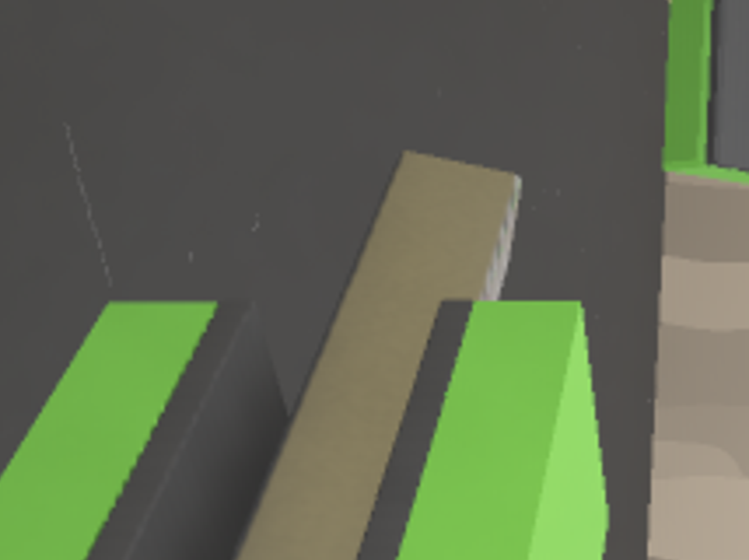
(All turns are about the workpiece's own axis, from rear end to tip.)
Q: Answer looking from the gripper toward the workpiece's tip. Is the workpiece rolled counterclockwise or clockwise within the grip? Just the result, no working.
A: Clockwise
